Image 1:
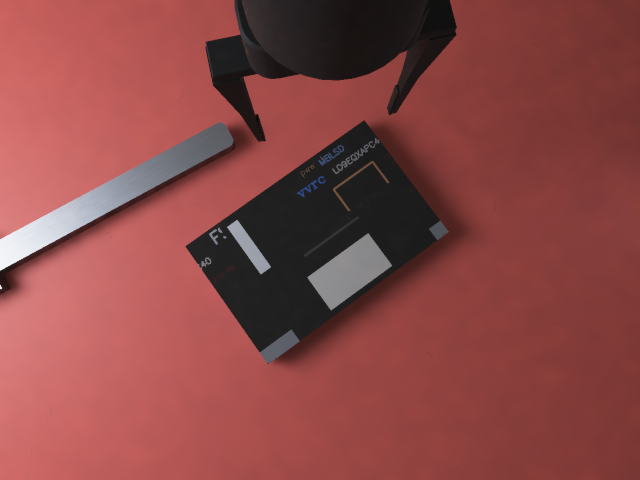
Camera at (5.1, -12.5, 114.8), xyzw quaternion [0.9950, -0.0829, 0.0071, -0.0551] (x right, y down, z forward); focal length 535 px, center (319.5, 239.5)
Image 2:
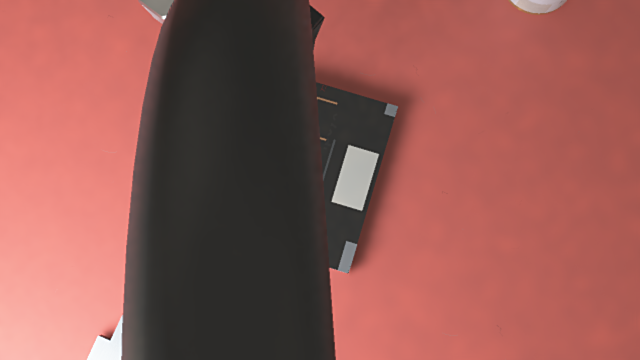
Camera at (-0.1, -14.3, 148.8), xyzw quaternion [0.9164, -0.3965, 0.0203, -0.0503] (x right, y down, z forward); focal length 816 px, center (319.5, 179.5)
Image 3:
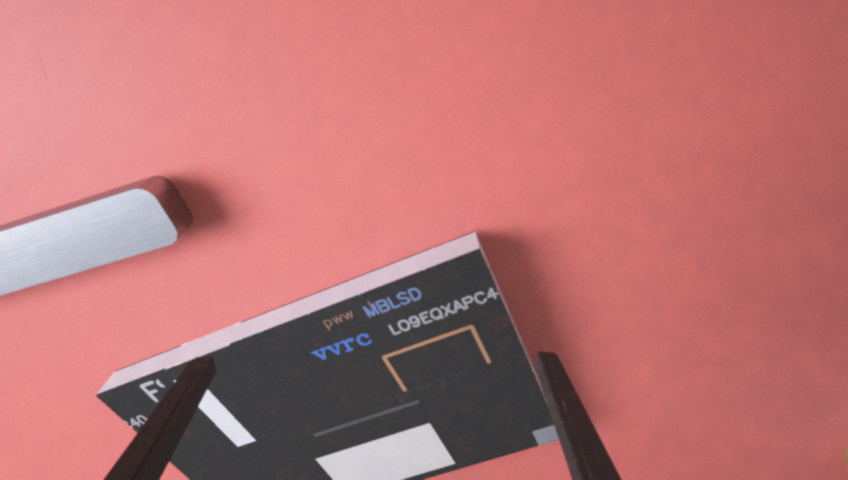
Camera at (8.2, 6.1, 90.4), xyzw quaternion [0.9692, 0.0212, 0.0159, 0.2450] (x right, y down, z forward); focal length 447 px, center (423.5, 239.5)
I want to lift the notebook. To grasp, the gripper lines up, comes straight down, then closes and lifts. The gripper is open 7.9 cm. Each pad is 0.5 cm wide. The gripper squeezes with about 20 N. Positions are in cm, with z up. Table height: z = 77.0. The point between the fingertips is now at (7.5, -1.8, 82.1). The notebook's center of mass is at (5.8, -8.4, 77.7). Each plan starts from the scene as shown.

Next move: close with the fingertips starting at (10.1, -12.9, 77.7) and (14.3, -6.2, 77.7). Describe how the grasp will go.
It slips out as the fingers close.

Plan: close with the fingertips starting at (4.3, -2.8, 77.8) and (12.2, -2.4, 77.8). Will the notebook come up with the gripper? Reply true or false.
false
